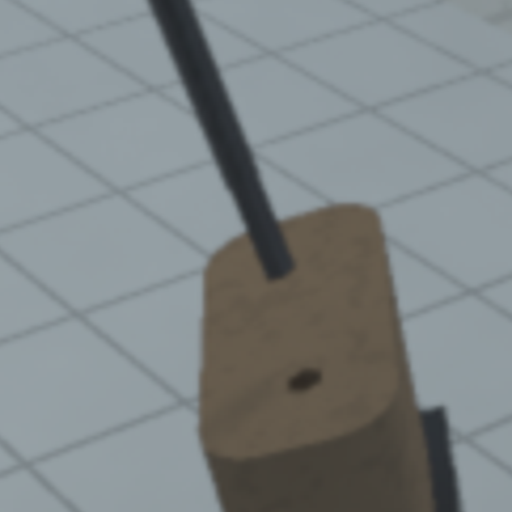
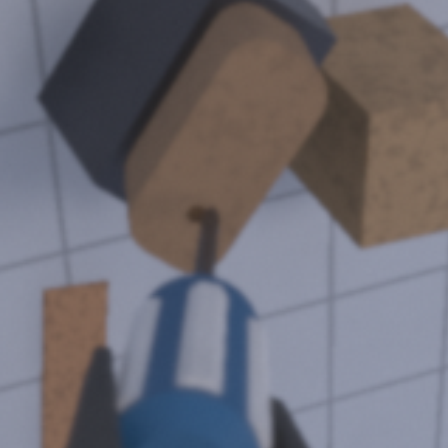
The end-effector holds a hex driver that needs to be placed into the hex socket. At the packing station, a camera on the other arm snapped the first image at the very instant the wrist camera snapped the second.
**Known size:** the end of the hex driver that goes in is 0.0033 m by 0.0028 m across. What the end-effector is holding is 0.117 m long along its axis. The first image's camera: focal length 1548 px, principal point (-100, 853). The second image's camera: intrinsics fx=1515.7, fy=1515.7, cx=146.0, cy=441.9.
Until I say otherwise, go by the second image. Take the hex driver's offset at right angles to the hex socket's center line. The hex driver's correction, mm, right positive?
-2.4 mm
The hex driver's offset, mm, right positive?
2.4 mm
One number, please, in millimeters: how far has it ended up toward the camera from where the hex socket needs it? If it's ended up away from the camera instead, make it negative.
+2.7 mm
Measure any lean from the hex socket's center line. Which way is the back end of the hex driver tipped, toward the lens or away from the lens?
Toward the lens
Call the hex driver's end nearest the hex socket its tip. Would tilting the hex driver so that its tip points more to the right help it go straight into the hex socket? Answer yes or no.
no
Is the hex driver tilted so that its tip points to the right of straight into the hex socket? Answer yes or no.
yes
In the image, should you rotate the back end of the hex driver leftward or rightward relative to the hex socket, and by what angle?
Rightward, 4°
